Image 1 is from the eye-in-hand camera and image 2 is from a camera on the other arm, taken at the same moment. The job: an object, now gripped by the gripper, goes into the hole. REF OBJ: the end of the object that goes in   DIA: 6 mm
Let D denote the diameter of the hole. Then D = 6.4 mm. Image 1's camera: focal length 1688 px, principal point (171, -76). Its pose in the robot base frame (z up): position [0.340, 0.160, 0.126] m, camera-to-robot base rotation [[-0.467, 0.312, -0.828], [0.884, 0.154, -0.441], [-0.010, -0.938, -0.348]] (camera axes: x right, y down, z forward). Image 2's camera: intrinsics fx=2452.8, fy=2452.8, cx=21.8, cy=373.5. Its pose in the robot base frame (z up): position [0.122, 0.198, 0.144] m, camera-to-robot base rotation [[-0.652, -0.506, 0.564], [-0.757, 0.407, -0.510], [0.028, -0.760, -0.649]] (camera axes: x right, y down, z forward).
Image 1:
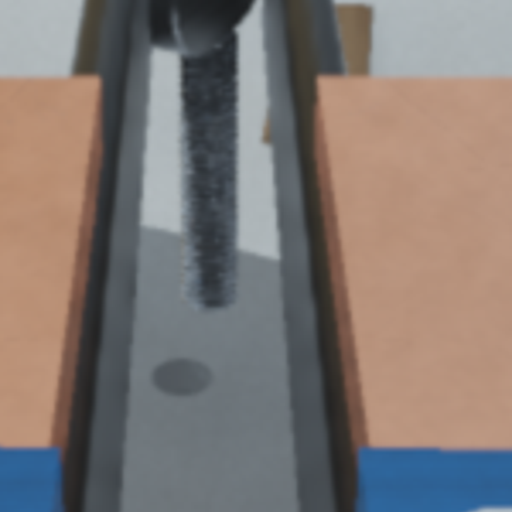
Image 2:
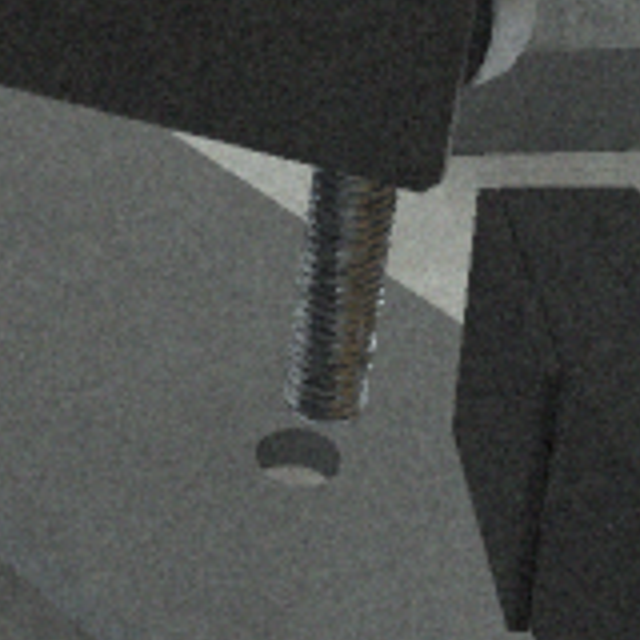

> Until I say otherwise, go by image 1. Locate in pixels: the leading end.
(209, 297)

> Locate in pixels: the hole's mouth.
(182, 377)

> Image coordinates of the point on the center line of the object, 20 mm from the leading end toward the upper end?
(209, 123)

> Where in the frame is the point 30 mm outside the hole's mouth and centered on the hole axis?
(179, 117)

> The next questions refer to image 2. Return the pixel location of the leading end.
(323, 402)

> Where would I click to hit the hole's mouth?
(298, 457)

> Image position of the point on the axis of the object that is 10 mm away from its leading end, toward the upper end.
(339, 293)

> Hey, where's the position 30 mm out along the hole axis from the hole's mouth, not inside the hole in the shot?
(343, 126)

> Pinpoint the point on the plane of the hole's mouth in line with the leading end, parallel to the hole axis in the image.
(311, 487)

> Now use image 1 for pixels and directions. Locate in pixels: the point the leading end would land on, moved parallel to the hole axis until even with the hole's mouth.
(209, 366)

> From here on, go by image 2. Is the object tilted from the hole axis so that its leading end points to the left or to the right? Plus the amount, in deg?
0°

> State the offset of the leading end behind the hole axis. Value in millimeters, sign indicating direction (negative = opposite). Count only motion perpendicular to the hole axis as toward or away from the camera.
-3.2

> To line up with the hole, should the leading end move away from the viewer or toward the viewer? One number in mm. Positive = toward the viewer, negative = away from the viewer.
-3.2

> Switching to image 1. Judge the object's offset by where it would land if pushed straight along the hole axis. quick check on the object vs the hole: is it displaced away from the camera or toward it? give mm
away from the camera, 1.9 mm

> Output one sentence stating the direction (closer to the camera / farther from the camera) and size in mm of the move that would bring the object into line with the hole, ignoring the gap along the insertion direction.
Move it 1.9 mm closer to the camera.
